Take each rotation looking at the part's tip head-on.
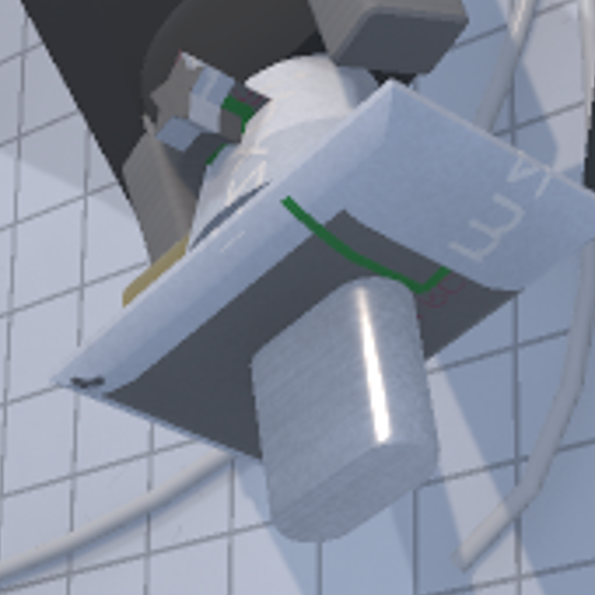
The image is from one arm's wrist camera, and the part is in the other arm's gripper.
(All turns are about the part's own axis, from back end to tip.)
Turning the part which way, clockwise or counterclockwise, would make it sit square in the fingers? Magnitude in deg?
counterclockwise, 14.2 degrees
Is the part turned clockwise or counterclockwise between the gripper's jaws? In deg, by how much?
clockwise, 14.2 degrees
